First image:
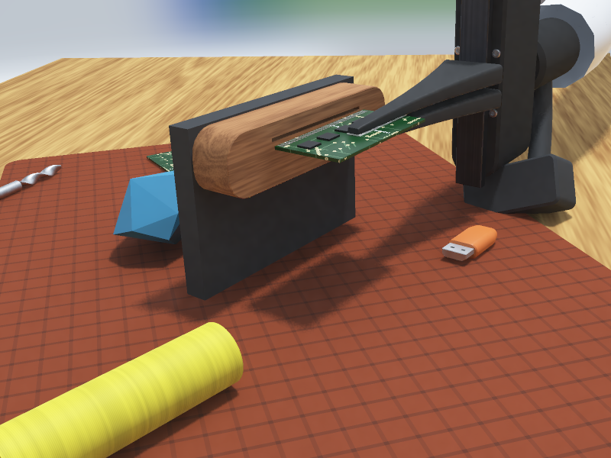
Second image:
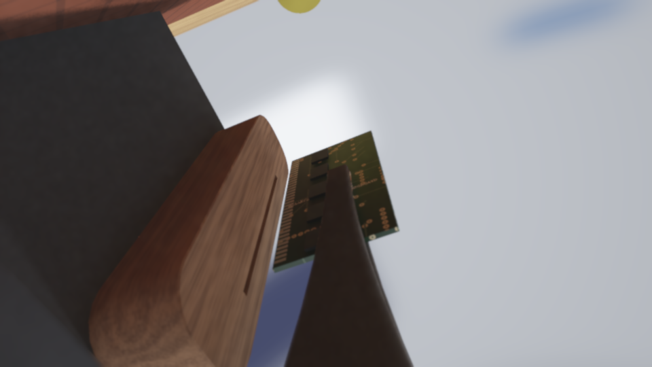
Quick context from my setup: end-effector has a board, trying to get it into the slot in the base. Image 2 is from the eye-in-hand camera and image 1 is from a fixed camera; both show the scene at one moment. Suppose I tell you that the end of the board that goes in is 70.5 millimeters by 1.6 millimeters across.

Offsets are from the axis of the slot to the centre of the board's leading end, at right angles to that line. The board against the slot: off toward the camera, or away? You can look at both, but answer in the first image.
toward the camera
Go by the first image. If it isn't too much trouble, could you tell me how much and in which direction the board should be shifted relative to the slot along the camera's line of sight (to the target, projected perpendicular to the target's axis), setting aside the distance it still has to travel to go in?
6.2 mm away from the camera
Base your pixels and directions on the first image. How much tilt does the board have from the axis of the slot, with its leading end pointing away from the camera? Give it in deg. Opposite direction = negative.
0
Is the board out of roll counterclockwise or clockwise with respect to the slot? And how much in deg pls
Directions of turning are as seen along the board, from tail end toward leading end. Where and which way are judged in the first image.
1° counterclockwise
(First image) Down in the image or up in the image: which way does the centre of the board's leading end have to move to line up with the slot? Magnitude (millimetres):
2.2 mm up
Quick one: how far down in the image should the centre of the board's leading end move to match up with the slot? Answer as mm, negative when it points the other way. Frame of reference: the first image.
-2.2
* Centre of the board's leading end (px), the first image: [321, 128]
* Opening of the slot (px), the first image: [318, 123]
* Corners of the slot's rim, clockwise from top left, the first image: [273, 137], [358, 106], [358, 109], [273, 141]
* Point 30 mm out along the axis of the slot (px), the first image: [369, 131]
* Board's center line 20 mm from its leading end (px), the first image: [356, 134]
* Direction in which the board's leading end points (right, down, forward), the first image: [-0.79, -0.22, 0.58]
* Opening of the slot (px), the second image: [264, 221]
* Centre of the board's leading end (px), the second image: [284, 205]
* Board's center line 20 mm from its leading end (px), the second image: [337, 185]
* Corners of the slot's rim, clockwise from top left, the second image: [275, 175], [277, 179], [247, 293], [244, 288]
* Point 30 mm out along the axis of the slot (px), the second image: [346, 192]
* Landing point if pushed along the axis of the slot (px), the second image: [266, 211]
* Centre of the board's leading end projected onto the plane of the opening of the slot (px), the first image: [310, 126]
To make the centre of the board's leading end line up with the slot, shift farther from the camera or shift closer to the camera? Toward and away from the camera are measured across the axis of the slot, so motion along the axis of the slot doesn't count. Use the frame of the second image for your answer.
Closer
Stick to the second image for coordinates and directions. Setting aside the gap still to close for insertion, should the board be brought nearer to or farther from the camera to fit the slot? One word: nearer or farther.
nearer
